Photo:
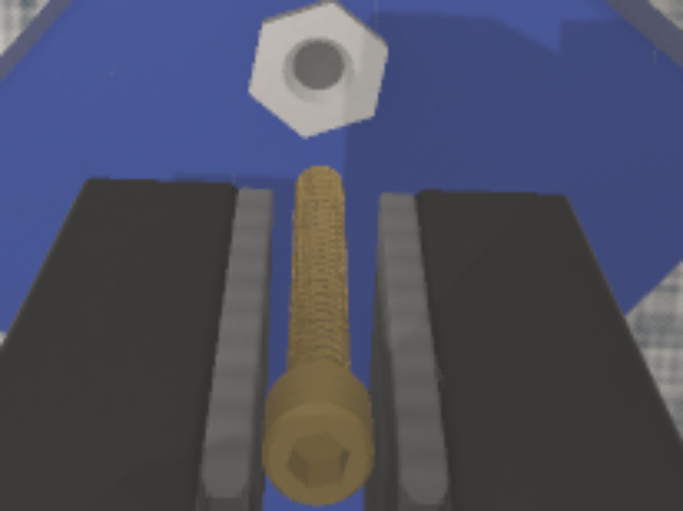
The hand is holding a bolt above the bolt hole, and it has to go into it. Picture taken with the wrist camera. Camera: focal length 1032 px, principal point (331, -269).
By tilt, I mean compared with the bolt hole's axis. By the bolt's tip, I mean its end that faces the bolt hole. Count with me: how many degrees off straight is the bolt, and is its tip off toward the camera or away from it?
3.1 degrees, away from the camera.
